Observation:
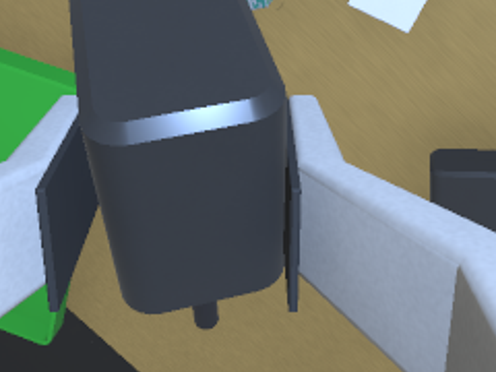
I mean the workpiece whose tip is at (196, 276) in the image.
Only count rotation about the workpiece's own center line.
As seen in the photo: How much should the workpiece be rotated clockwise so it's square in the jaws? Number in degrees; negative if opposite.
+14
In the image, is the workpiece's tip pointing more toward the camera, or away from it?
away
